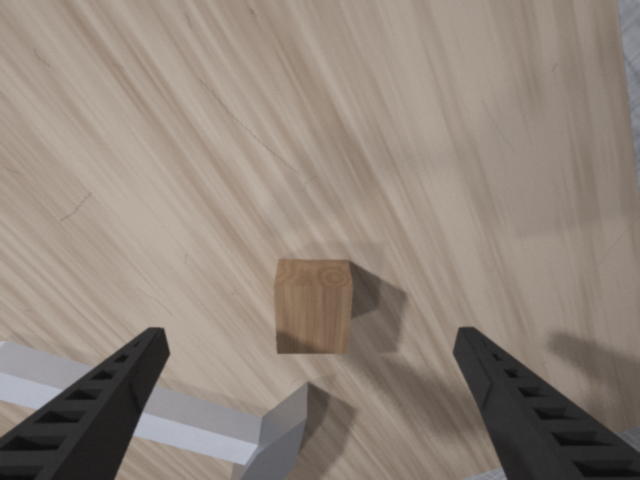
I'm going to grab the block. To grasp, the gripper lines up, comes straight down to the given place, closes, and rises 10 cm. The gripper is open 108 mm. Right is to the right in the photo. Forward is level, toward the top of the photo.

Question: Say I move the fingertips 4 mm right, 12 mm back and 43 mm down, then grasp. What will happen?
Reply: It's held firmly, and lifts cleanly.

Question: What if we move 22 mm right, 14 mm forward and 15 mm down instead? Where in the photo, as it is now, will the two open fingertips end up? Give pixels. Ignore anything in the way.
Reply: [230, 284] and [501, 284]

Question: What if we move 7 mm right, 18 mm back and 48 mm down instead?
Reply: [223, 301] and [429, 301]

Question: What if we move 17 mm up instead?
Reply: [148, 378] and [473, 376]

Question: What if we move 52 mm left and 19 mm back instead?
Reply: [44, 379] and [316, 377]
